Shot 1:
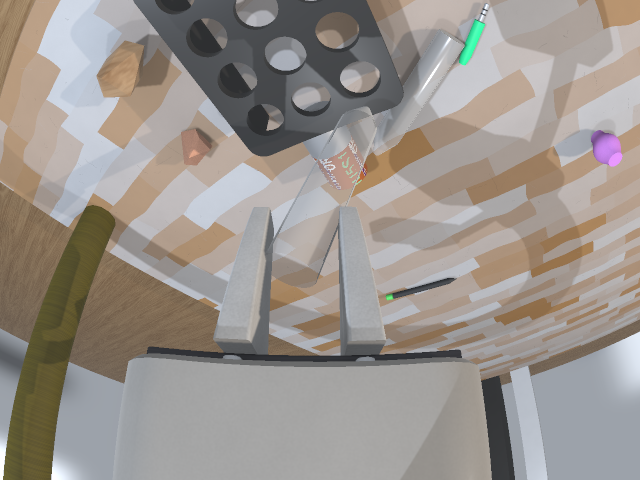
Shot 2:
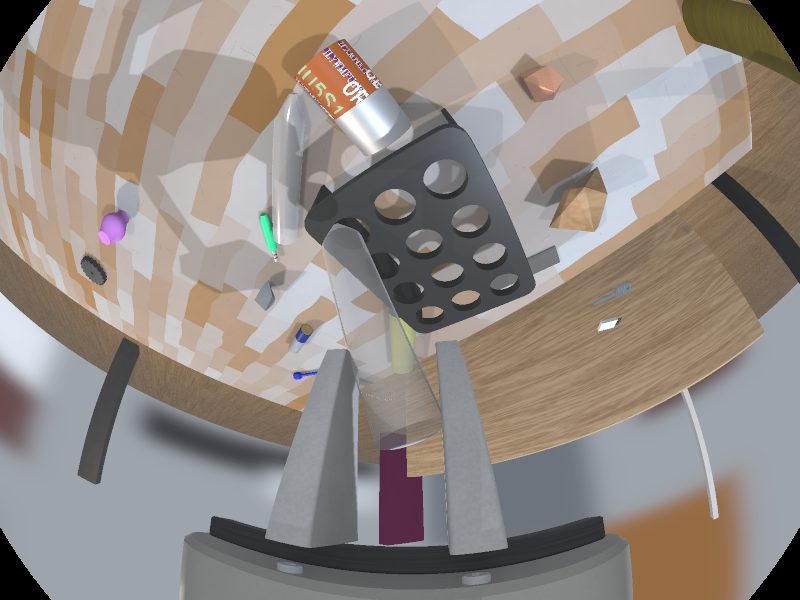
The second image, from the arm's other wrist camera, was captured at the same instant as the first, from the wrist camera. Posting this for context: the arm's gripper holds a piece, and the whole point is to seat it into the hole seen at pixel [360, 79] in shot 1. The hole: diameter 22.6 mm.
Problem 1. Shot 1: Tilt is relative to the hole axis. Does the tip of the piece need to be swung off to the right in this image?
No.

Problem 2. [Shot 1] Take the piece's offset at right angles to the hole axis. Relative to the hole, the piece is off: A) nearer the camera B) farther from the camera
B
